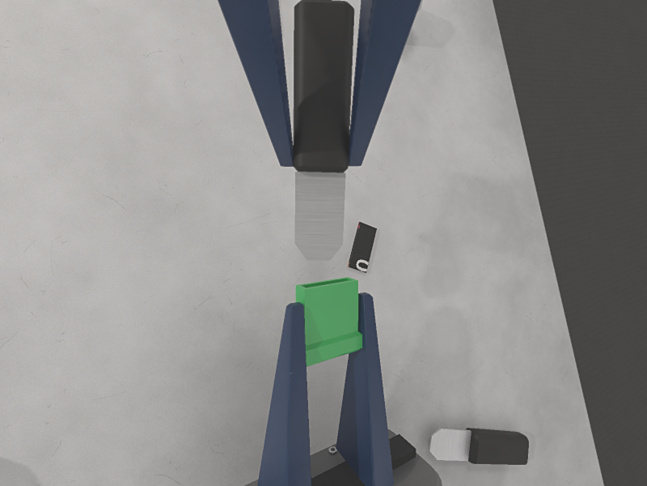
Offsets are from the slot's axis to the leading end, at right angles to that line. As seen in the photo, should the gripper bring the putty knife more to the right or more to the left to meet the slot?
It should bring it more to the right.
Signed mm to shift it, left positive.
-4.2 mm
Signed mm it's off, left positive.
4.2 mm
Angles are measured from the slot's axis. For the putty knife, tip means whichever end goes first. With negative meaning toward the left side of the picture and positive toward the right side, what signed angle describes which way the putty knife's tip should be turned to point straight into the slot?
+2°
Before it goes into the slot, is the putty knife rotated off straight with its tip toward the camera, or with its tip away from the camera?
It's rotated with its tip away from the camera.
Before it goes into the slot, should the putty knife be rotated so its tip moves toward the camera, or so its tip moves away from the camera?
It should be rotated so its tip moves toward the camera.
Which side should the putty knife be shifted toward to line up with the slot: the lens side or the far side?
the lens side
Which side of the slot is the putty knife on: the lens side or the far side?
the far side
